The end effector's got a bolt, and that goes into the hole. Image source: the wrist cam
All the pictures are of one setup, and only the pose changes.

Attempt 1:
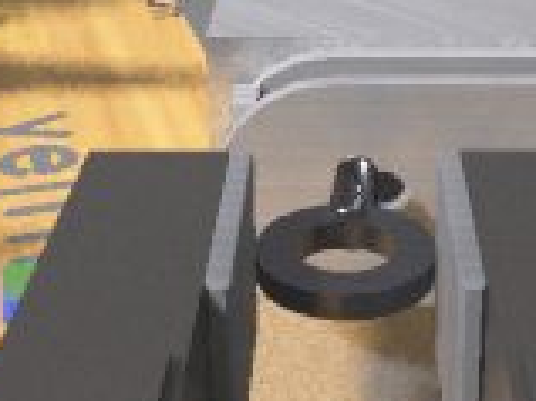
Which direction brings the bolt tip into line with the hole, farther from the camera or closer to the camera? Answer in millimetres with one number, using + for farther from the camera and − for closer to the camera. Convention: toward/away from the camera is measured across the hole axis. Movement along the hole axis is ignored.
5
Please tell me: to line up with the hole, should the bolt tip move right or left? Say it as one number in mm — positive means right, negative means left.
3
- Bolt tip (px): (357,175)

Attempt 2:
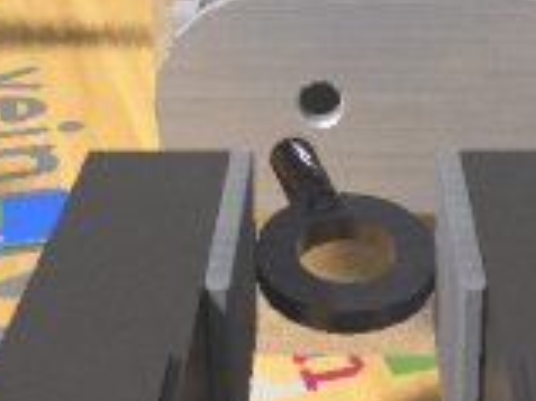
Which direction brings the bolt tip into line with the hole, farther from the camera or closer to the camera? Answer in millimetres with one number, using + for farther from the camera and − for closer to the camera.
0
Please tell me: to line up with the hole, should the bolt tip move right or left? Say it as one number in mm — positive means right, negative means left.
3
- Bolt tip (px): (290,154)

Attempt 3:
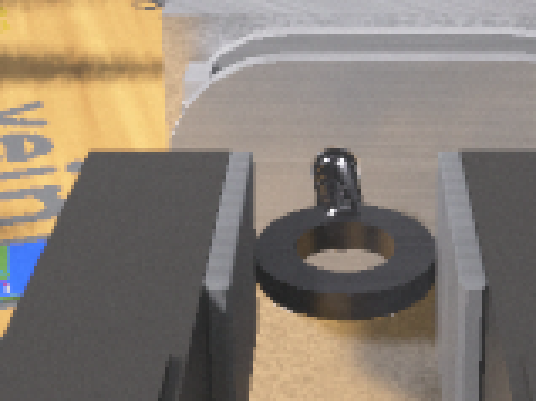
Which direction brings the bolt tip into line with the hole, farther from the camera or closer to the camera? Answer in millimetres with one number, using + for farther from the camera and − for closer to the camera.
3
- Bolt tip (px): (335,175)
